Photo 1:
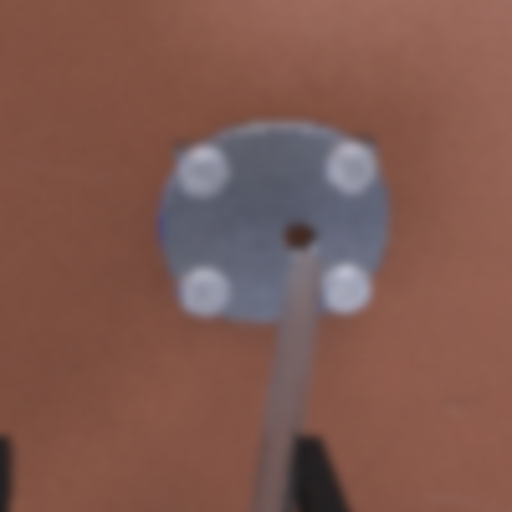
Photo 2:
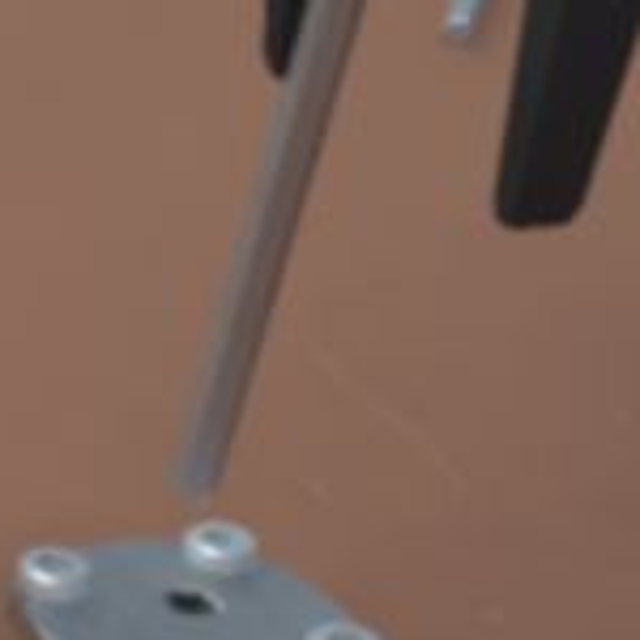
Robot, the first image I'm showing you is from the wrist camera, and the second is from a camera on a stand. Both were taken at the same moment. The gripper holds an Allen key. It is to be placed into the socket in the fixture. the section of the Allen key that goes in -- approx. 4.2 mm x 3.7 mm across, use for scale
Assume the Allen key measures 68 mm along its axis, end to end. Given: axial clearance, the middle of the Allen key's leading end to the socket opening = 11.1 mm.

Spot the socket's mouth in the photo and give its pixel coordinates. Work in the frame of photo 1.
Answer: (300,239)
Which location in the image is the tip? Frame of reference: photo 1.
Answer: (306,264)
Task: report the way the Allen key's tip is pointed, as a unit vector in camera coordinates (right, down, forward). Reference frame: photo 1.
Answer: [0.15, -0.53, 0.84]
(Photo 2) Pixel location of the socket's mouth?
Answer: (191,600)
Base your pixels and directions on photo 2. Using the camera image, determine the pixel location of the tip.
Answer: (191,488)
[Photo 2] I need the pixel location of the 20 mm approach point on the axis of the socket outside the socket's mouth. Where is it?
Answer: (228,389)
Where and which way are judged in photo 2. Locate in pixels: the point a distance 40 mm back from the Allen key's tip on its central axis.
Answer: (316,74)
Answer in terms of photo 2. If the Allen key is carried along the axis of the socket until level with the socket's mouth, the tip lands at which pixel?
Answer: (171,605)
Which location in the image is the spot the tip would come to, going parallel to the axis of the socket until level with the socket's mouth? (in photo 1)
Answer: (298,223)
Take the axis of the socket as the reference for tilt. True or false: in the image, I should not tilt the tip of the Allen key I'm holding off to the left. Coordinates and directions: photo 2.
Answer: True
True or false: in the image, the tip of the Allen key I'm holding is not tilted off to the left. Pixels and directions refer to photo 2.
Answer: False
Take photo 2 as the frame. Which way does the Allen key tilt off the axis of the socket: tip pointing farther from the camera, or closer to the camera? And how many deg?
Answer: farther, 7 degrees
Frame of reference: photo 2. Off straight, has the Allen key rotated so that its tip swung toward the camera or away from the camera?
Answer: Away from the camera
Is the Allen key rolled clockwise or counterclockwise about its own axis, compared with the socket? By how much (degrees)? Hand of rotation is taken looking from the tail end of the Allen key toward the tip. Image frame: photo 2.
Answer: Unclear from this view: somewhere between 34 degrees clockwise and 5 degrees counterclockwise. A closer look or another angle would help.
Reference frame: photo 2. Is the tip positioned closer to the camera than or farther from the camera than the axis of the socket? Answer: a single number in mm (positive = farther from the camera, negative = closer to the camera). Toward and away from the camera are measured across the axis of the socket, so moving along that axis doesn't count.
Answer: -1.5
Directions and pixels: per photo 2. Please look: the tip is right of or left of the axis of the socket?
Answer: left
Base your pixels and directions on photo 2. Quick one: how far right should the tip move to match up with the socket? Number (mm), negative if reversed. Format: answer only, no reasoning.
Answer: 1.6
